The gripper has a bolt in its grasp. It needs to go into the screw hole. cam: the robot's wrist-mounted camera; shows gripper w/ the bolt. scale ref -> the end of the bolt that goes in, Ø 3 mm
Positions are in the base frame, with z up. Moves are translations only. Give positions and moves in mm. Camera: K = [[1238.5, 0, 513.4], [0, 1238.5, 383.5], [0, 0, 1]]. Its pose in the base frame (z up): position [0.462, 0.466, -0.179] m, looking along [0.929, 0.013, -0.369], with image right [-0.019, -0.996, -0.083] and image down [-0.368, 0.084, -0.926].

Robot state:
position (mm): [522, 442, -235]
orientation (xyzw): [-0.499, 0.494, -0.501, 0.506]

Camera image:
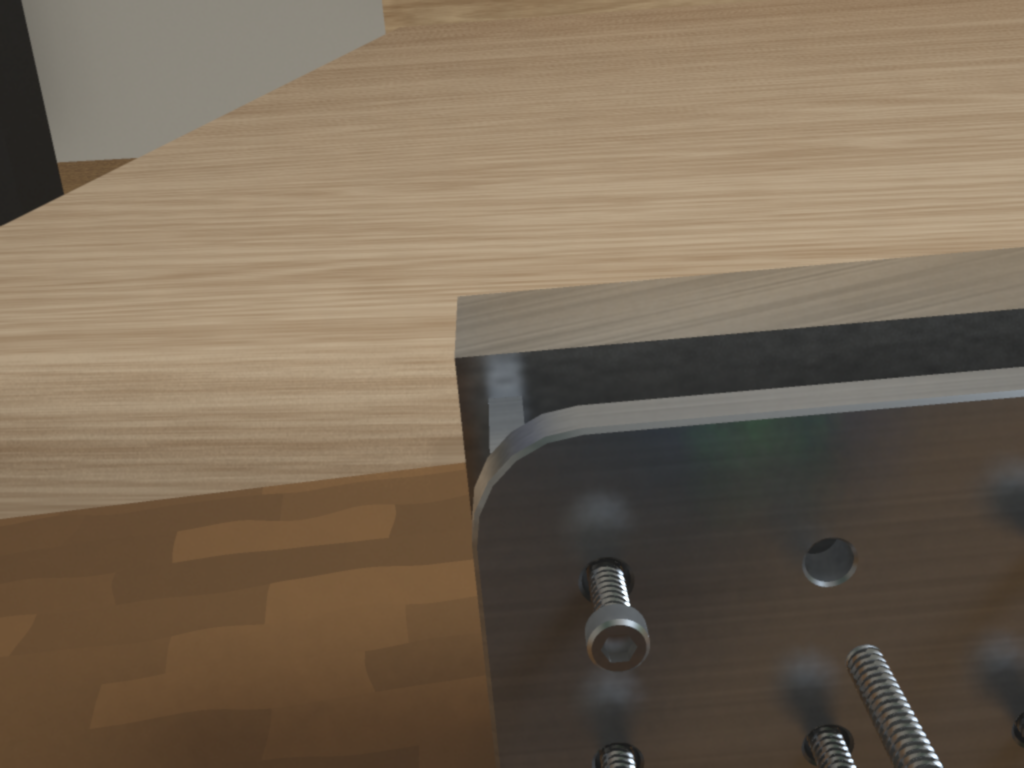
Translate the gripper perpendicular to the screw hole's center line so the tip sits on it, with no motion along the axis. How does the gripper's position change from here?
[0, 0, 4]

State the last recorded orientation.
[-0.499, 0.494, -0.501, 0.506]

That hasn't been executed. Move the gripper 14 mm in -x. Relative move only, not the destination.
[-14, 0, 0]
